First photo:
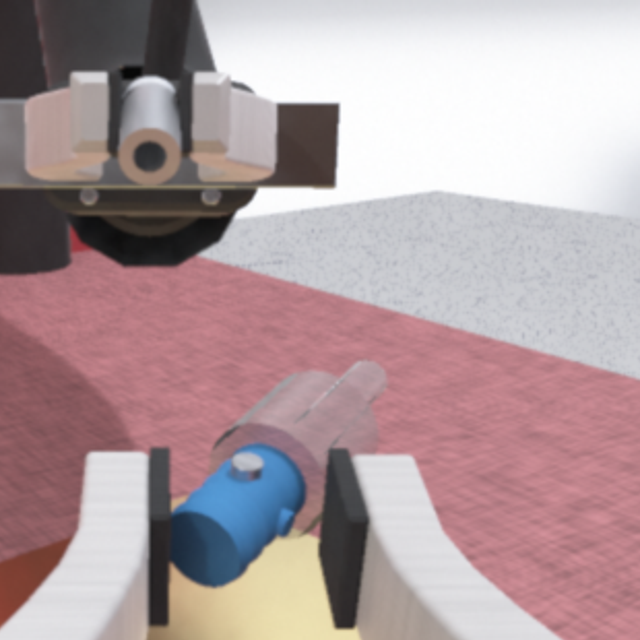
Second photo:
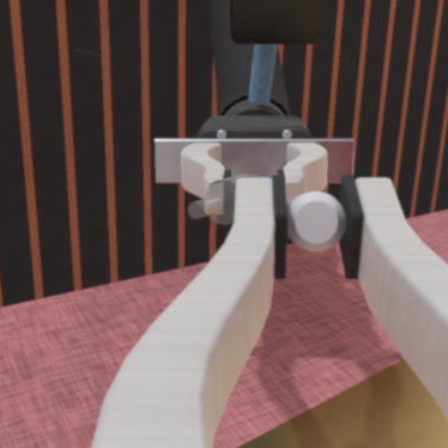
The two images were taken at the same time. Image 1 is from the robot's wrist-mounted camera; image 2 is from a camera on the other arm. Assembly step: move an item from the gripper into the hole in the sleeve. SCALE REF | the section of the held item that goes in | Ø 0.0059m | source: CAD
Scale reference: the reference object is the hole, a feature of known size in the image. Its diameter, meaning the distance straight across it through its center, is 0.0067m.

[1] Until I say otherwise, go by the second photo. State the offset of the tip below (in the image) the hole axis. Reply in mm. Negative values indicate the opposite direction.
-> -1.7

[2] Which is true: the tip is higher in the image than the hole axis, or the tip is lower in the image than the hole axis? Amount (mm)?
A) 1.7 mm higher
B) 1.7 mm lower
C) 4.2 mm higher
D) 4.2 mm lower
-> A
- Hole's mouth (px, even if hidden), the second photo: (306, 219)
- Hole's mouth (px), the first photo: (149, 156)
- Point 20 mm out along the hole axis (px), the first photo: (149, 210)

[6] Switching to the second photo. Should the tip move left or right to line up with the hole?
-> Right

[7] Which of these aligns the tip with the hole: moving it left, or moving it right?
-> Right
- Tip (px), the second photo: (194, 210)
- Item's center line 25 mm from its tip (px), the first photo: (296, 452)
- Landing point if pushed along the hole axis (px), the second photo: (166, 212)
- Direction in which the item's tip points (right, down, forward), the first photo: [0.54, -0.47, 0.70]
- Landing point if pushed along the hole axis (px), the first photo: (320, 149)
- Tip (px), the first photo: (368, 378)
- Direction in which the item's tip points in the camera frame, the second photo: [-0.52, 0.15, -0.84]
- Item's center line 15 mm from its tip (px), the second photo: (219, 203)

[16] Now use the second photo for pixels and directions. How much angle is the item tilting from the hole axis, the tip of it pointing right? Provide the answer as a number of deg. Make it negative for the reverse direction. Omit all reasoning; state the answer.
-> -31

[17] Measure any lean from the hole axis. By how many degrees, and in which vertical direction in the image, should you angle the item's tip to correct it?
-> 10° up

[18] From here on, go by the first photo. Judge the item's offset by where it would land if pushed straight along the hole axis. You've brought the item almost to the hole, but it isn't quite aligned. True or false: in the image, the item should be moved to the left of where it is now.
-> True

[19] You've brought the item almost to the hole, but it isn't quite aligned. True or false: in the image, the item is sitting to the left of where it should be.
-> False
